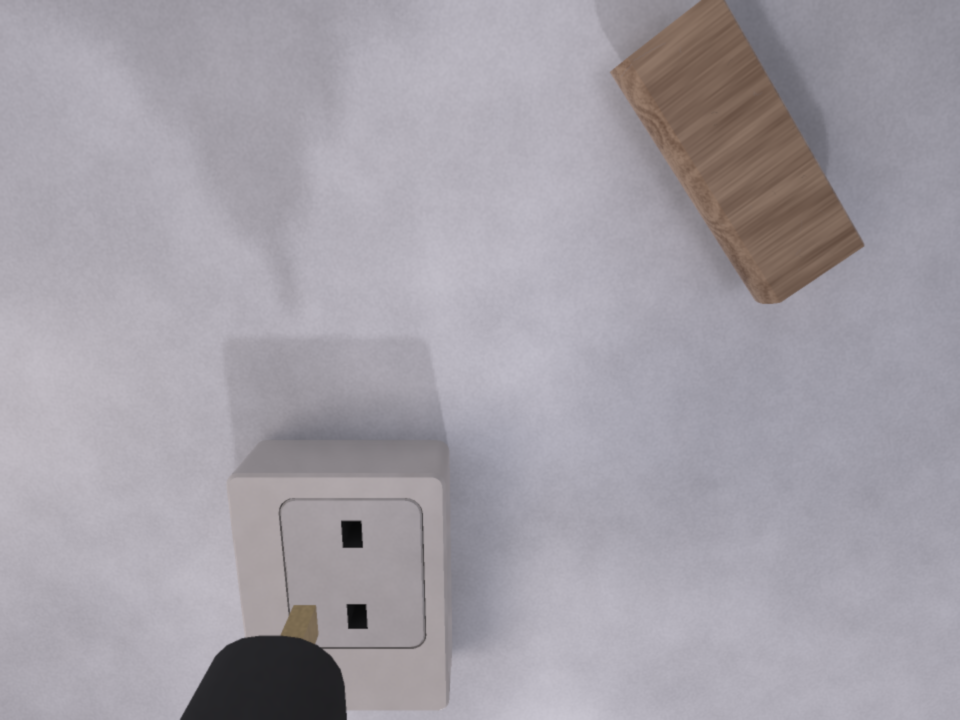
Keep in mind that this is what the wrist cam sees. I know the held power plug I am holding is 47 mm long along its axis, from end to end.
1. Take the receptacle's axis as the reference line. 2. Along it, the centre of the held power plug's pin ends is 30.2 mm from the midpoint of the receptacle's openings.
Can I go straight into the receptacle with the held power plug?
Not yet. Move the held power plug 2.5 mm to the right and 0.7 mm further from the camera. Then push it straight in.

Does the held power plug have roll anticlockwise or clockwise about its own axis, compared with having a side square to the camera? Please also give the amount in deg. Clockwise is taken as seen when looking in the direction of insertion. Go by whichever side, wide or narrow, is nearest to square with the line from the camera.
anticlockwise, 20 degrees
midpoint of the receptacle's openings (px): (354, 576)
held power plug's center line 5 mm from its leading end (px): (304, 689)
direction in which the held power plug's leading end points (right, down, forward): [0.00, -0.27, 0.96]
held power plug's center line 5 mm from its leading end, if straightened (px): (304, 689)
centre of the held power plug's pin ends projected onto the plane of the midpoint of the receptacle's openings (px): (345, 571)
